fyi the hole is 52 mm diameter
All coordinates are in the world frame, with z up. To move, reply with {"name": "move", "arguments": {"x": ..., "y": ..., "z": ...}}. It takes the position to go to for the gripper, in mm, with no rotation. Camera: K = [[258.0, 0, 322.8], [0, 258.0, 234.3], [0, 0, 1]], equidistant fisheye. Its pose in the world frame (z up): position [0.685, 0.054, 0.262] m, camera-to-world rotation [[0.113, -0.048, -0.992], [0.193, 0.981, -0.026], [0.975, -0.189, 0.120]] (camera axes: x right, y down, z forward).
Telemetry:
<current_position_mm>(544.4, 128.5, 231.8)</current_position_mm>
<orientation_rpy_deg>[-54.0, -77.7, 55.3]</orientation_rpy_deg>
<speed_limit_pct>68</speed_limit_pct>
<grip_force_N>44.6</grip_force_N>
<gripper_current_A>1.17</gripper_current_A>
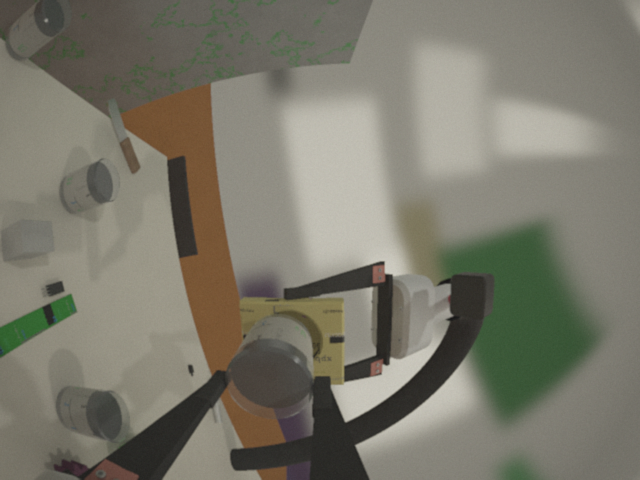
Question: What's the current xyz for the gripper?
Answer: (544.4, 128.5, 231.8)

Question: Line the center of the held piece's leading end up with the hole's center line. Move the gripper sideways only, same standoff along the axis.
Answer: {"name": "move", "arguments": {"x": 545.1, "y": 131.3, "z": 237.5}}

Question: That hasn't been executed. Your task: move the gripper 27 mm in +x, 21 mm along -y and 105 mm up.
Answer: {"name": "move", "arguments": {"x": 571.4, "y": 107.5, "z": 336.8}}
